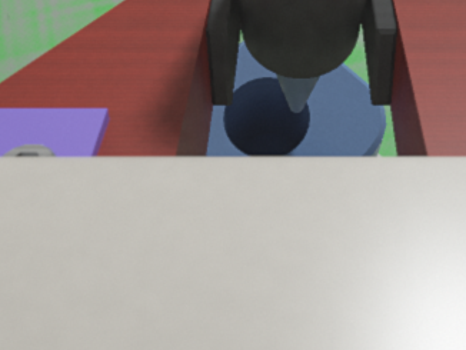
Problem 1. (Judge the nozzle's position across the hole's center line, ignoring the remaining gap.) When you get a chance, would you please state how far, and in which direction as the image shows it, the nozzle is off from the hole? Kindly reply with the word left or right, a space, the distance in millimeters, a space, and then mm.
right 5.3 mm
